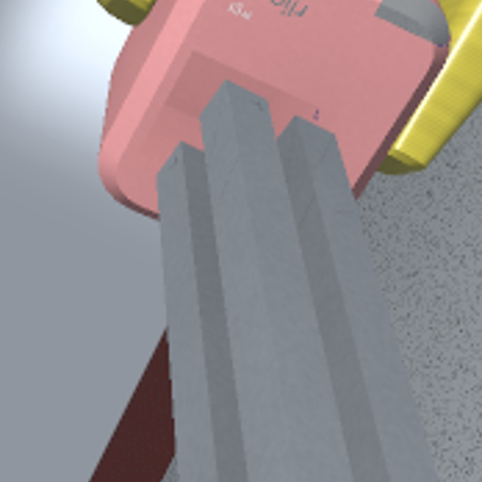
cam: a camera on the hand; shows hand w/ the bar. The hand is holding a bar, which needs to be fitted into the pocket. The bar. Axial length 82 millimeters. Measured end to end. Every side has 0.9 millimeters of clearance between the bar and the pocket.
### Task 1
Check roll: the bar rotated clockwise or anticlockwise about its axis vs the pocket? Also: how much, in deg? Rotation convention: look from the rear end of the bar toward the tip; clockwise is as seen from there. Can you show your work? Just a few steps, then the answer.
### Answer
Across its tip, its midline runs from (190, 128) to (298, 181)
Matched to the pocket, that would run from (187, 133) to (301, 176)
So it's rolled about 6° clockwise
Answer: clockwise, 6°
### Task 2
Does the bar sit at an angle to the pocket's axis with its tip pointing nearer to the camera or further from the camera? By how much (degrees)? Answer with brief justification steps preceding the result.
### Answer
If it were straight, the bar would be seen about 29° from end-on
It's seen about 35° from end-on
Its rear end leans 35 - 29 = 6° further from the camera, so its tip points nearer to the camera
Answer: nearer, 6°
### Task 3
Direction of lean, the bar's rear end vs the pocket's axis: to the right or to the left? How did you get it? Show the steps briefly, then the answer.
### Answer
Tip at (245, 155)
30 mm back along its center line: (277, 332)
If it were straight, that would be at (255, 308)
The difference has a component of 21.3 px to the right
At about 10.61 px/mm, that's 21.3 / 10.61 = 2.0 mm
Its rear end leans asin(2.0 / 30) = 4° that way, so its tip points to the left
Answer: right
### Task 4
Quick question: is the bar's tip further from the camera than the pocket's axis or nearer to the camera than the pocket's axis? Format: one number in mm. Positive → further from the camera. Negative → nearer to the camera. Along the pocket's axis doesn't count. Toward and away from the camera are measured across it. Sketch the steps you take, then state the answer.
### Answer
Tip at (245, 155), pocket at (225, 138)
Gap along the axis ≈ 2.3 mm
Pushed straight in, it lands at (244, 145)
Its miss has a component of 8.7 px further from the camera
Scale that way ≈ 7.54 px/mm
Offset = 8.7 / 7.54 = 1.2 mm
Answer: 1.2
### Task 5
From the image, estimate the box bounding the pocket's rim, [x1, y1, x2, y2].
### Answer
[130, 49, 323, 219]
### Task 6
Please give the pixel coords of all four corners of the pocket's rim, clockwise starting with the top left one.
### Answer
(193, 49), (323, 109), (255, 219), (130, 166)
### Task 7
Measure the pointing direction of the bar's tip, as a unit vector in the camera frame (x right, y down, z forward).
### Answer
[-0.07, -0.56, 0.83]
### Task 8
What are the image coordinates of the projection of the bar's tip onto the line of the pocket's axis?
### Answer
(225, 147)
